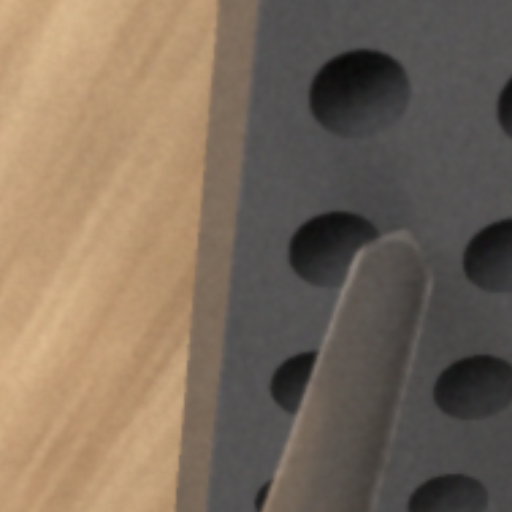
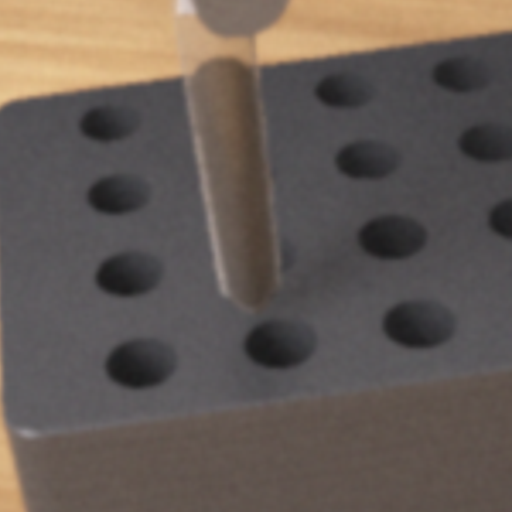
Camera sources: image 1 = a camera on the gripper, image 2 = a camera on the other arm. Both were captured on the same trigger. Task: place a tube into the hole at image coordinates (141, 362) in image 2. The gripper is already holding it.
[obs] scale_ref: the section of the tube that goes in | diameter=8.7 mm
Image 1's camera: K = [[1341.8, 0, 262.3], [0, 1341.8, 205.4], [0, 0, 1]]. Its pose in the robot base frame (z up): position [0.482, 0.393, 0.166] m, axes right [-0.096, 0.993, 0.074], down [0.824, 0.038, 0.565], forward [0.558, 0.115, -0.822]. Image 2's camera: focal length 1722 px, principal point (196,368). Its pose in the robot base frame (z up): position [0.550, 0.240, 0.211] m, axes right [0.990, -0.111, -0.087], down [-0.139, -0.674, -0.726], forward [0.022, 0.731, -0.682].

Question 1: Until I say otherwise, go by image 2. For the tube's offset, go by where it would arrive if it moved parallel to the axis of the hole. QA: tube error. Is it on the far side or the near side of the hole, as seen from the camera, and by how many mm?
Far side, 7.7 mm
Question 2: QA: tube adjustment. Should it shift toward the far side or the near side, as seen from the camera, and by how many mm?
Near side, 7.7 mm
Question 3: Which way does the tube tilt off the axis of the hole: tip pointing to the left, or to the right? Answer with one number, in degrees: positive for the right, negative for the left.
2
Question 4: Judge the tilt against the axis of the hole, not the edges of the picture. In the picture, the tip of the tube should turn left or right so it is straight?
left
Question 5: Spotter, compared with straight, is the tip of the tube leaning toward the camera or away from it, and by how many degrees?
Away from the camera, 19°
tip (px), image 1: (403,237)
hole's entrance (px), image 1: (359,94)
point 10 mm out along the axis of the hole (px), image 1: (373,146)
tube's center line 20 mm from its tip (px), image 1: (371,340)
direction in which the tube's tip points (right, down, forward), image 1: [0.24, -0.48, 0.84]
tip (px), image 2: (254,307)
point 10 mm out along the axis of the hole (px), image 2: (134,309)
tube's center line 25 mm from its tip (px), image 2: (241,213)
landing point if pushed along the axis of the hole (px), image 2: (255,313)
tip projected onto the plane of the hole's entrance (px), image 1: (402,232)
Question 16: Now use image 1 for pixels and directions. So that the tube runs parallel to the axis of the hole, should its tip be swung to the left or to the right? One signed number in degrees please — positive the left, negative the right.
16
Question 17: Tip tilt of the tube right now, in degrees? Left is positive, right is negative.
-16°
